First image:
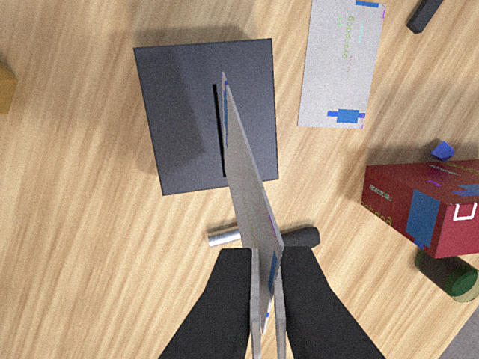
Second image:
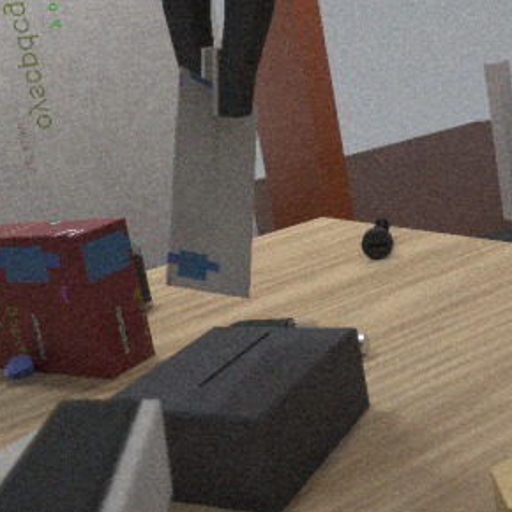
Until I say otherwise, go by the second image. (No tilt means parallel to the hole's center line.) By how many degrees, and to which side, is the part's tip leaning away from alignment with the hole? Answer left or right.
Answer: 14 degrees, left

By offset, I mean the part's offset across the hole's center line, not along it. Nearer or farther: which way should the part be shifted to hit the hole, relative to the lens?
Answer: Farther

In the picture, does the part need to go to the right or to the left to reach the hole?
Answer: It needs to go to the right.

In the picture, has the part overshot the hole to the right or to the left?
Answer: It has overshot to the left.

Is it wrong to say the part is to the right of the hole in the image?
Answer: Yes

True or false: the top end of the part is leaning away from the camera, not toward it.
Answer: True

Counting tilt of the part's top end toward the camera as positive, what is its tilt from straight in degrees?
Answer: -21°
